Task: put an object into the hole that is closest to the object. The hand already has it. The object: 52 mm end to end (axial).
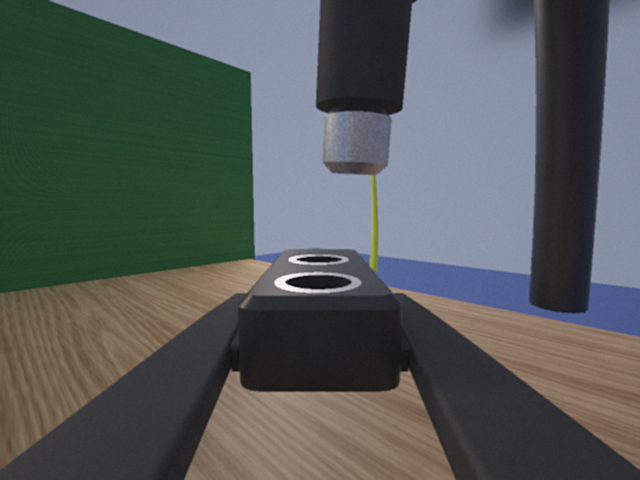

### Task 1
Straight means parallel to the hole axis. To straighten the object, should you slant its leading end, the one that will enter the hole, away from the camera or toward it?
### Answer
toward
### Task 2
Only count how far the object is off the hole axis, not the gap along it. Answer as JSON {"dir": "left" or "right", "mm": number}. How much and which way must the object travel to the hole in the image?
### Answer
{"dir": "left", "mm": 7.9}
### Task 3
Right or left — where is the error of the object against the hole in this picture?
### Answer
Right
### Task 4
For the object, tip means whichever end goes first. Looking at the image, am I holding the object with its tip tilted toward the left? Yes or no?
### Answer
Yes
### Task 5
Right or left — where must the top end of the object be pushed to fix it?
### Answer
It must be pushed to the left.
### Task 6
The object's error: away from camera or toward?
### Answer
Away from the camera.
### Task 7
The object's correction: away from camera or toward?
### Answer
Toward the camera.
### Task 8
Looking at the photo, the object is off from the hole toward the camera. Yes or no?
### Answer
No
